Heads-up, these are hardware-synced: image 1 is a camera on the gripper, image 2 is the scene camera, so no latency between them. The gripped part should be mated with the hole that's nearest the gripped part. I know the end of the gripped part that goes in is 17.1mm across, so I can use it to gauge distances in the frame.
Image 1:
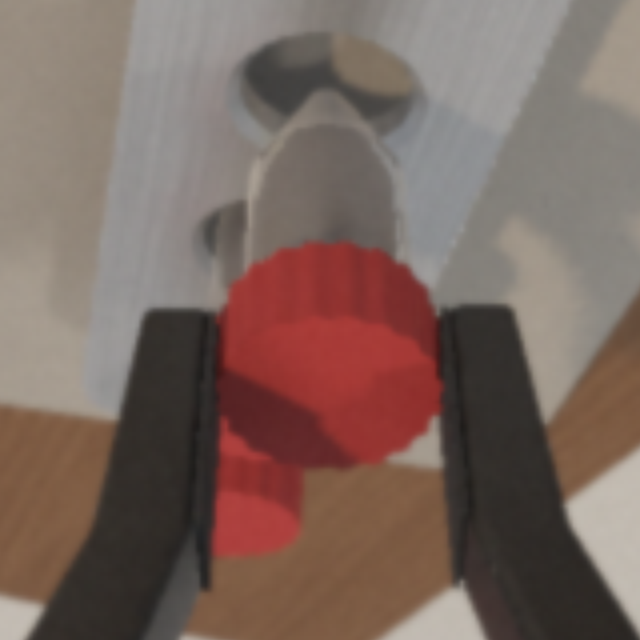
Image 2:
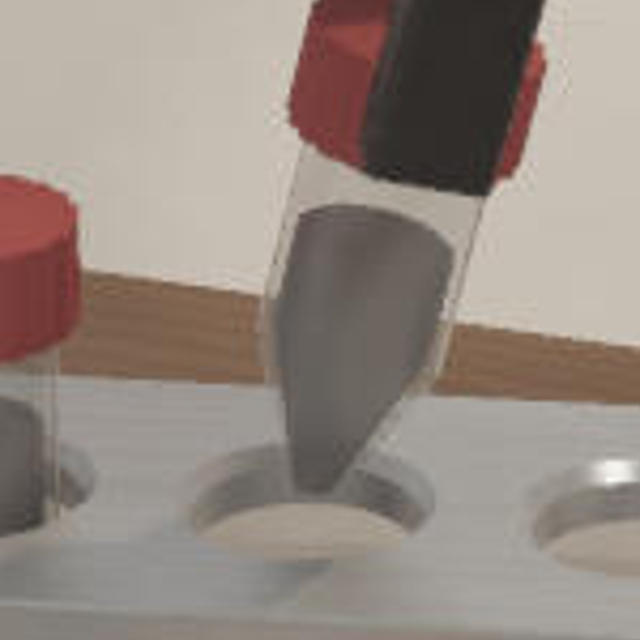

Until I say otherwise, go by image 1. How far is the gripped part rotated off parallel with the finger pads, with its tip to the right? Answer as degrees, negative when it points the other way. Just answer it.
0
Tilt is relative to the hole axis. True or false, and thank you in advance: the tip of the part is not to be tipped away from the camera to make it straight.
True
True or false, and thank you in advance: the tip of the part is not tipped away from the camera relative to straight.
False
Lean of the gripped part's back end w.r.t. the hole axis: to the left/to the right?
right
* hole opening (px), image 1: [326, 103]
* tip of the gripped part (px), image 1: [326, 104]
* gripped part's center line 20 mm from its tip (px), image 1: [327, 213]
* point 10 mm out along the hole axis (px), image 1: [321, 168]
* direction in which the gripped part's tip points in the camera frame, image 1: [-0.01, -0.64, 0.77]
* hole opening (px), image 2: [305, 499]
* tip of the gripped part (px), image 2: [310, 492]
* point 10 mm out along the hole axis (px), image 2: [305, 398]
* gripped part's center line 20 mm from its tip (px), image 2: [360, 299]
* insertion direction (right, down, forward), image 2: [-0.04, 0.96, 0.29]
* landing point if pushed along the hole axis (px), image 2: [310, 499]
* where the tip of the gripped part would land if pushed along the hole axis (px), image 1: [326, 100]
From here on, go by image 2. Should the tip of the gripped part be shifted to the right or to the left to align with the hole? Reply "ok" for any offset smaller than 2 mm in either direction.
ok
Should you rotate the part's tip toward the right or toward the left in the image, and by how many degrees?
Toward the right, 13°
